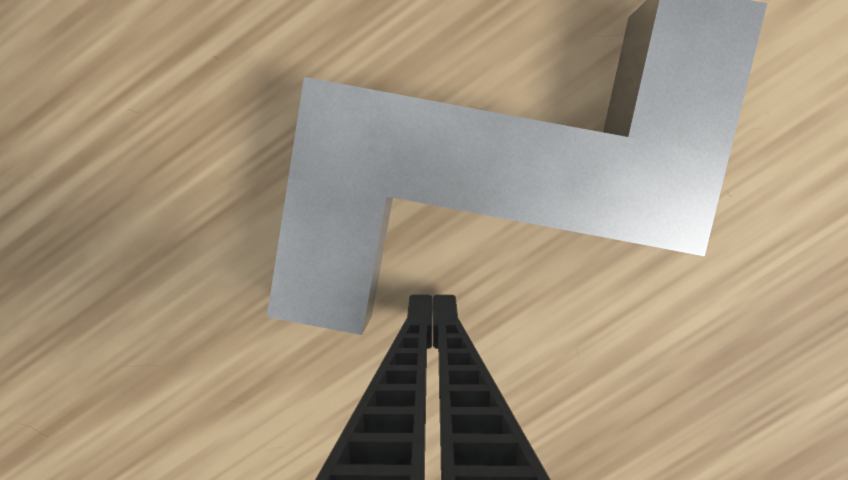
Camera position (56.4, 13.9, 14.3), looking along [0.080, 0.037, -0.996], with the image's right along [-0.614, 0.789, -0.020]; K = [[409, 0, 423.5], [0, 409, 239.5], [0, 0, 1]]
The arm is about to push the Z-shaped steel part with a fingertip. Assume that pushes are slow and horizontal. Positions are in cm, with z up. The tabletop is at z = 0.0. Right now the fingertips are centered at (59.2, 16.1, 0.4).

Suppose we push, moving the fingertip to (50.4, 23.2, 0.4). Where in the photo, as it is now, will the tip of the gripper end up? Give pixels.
(760, 233)

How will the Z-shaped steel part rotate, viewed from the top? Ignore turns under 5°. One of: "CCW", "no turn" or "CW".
no turn

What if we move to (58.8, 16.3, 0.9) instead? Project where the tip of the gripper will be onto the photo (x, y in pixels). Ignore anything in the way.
(444, 303)
